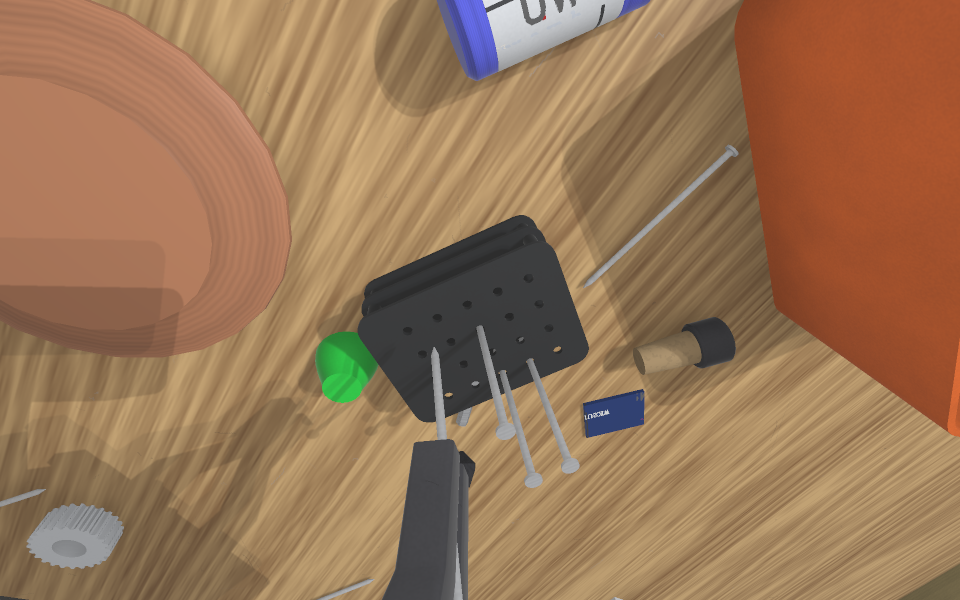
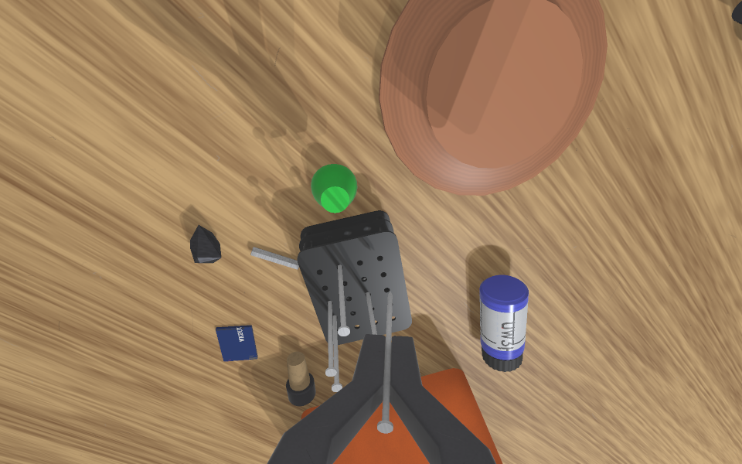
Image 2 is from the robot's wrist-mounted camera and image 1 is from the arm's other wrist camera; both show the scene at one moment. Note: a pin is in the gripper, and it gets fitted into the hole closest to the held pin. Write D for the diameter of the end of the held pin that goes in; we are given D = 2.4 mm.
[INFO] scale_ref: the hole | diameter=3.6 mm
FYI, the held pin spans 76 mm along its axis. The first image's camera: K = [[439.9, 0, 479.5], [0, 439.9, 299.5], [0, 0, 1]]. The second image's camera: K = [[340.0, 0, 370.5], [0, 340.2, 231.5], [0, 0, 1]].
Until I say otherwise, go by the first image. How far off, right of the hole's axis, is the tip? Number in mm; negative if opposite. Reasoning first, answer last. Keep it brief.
Tip at (434, 347), hole at (437, 318)
Gap along the axis ≈ 17.8 mm
Pushed straight in, it lands at (431, 317)
Its miss has a component of 5.5 px left
Scale that way ≈ 2.86 px/mm
Offset = 5.5 / 2.86 = 1.9 mm
Answer: -1.9

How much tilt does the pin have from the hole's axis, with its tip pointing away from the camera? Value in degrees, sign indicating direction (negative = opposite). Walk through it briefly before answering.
Tip at (434, 347)
50 mm back along its center line: (448, 505)
If it were straight, that would be at (445, 481)
The difference has a component of 27.6 px away from the camera
At about 2.87 px/mm, that's 27.6 / 2.87 = 9.6 mm
Its back end leans asin(9.6 / 50) = 11° that way, so its tip points towards the camera
Answer: -11
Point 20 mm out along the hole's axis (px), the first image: (440, 352)
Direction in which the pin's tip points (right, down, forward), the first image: [-0.14, -0.65, 0.75]
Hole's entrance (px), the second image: (383, 274)
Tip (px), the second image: (390, 291)
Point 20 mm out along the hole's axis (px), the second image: (389, 296)
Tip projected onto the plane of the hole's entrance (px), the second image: (385, 272)

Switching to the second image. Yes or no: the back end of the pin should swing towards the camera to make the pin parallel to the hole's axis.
No
